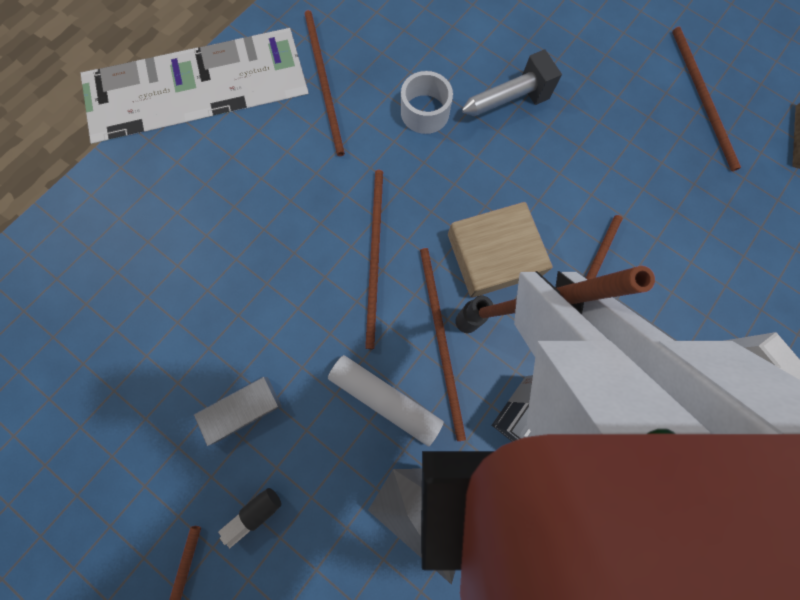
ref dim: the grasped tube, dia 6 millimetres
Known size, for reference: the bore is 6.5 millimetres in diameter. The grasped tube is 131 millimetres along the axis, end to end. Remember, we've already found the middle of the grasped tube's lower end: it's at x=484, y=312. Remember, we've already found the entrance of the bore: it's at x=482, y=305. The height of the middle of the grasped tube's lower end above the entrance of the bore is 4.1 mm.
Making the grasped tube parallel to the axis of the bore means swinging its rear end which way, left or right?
Left
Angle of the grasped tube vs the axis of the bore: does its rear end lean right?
Yes
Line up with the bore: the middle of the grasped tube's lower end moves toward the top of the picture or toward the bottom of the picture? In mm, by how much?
4.8 mm up
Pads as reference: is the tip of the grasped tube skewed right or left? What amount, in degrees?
4 degrees left
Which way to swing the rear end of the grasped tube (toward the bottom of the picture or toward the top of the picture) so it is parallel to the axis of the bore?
Up
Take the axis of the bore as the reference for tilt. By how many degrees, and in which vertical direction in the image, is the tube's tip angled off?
8° up
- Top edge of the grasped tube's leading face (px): x=484, y=307
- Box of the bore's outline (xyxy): [476, 300, 488, 311]
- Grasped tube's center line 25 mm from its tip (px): x=498, y=309
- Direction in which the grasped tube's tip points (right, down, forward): [-0.08, 0.07, 0.99]
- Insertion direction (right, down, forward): [-0.03, 0.22, 0.98]
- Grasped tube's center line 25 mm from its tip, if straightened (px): x=495, y=302
